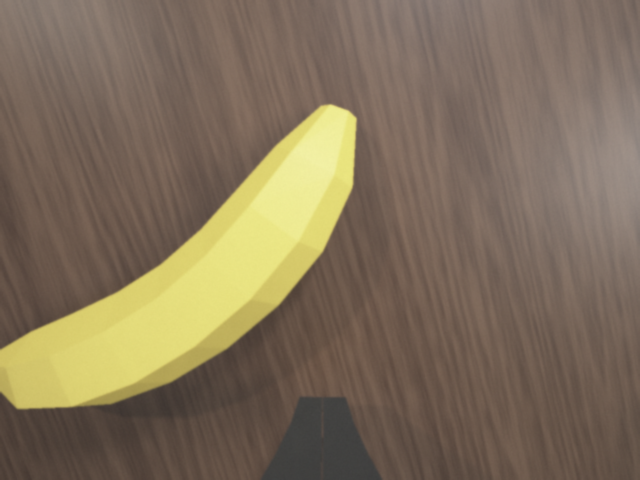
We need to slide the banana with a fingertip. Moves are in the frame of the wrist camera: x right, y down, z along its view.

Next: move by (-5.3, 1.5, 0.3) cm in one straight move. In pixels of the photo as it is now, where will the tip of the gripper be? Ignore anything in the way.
(131, 463)

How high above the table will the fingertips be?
1.2 cm

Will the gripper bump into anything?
No.
